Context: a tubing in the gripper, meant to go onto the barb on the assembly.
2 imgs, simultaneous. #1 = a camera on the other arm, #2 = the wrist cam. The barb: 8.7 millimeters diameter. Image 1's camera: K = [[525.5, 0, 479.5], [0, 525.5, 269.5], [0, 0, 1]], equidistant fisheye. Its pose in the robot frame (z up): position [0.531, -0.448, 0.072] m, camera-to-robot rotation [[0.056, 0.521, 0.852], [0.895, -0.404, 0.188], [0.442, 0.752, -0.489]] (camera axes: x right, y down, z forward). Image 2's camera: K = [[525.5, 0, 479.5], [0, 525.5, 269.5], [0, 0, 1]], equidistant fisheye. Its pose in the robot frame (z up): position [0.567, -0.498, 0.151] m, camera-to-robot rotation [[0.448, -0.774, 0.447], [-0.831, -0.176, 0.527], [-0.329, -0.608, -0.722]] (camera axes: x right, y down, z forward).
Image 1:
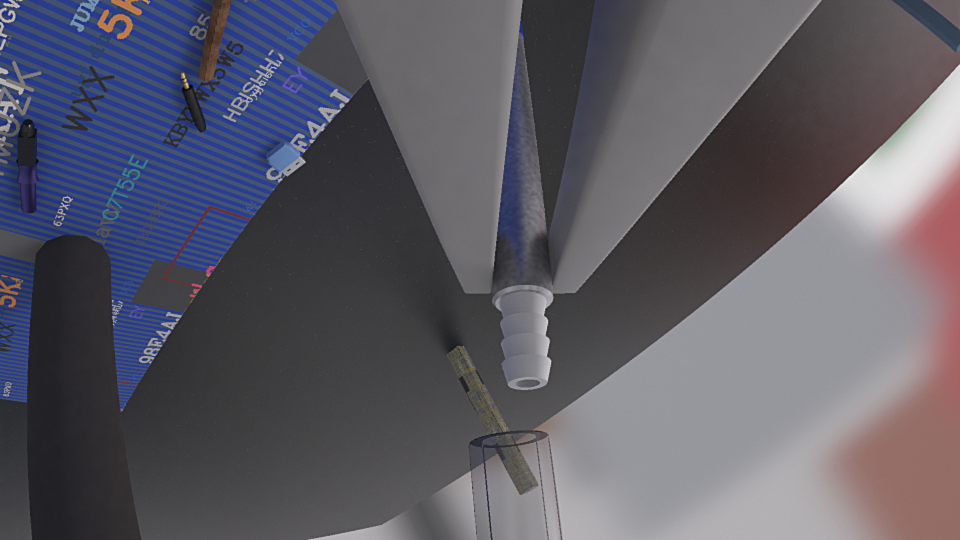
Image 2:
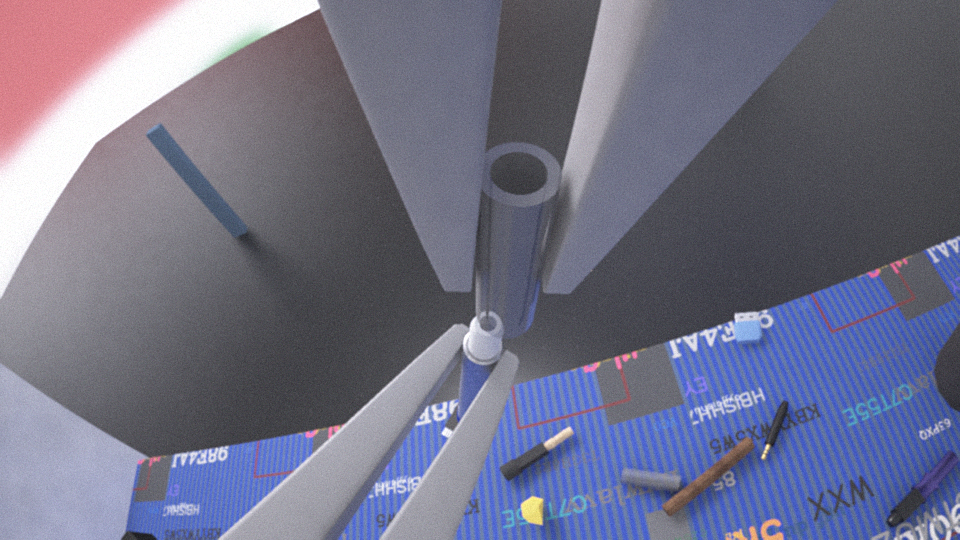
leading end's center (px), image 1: (509, 439)
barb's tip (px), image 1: (527, 383)
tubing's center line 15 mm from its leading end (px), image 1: (518, 528)
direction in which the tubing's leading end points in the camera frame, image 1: [-0.09, -0.86, 0.51]
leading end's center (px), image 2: (505, 312)
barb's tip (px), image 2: (487, 323)
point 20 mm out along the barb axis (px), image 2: (494, 288)
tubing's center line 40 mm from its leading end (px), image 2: (515, 206)
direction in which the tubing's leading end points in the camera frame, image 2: [0.00, 0.52, 0.86]
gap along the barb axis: 10 mm
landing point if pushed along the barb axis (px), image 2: (501, 328)
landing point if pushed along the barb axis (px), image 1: (507, 385)

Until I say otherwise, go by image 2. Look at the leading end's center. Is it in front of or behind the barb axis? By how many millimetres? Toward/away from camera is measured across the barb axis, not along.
in front, 1 mm

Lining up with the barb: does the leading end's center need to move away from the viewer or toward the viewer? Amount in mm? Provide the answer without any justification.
away, 1 mm

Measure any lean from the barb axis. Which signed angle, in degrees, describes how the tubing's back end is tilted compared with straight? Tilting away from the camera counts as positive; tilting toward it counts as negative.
+2°

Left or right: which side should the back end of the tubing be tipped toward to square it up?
Right

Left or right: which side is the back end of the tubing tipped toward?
Left

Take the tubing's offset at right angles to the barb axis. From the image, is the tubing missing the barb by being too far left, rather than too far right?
No

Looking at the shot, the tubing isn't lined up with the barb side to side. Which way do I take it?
Left

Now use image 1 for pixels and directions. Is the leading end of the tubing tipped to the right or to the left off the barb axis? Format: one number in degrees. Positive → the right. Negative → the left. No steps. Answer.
-4

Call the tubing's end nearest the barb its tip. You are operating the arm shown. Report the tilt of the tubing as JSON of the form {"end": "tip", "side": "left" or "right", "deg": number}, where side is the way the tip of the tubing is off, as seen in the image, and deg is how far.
{"end": "tip", "side": "left", "deg": 4}

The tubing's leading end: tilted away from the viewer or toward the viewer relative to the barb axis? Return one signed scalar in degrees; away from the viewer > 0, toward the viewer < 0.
-1
